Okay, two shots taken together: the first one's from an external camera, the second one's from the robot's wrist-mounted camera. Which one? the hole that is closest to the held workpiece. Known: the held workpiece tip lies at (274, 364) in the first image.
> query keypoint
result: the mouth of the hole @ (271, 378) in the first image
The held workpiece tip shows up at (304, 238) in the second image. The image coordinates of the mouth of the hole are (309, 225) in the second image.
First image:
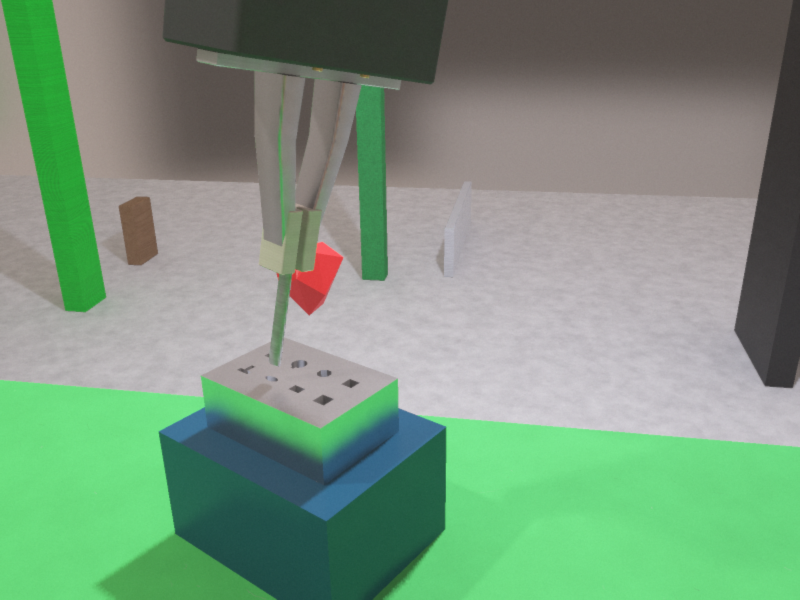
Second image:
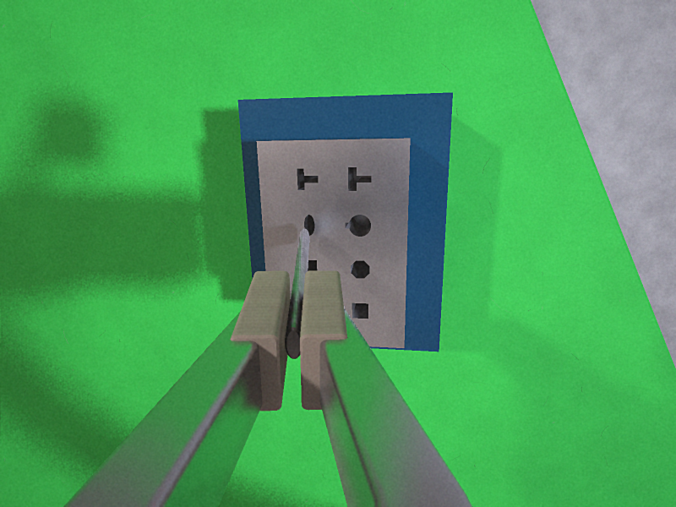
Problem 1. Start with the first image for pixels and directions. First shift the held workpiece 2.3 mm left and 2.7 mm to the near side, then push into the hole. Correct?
Not yet. That move goes the wrong way. Tilt the held workpiece's rear end 11 degrees left and 3 degrees to the near side, pivoting on its tip. Shift the held workpiece 2.3 mm left and 2.7 mm to the far side. Then slide it straight in.
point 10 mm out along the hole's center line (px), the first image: (270, 363)
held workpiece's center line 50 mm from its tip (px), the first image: (284, 281)
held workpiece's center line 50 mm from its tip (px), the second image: (299, 289)
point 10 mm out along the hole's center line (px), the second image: (304, 230)
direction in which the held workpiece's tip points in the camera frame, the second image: [-0.04, -0.35, 0.93]
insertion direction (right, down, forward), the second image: [0.14, -0.27, 0.95]
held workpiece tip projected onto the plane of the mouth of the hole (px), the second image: (309, 232)
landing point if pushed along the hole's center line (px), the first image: (275, 380)
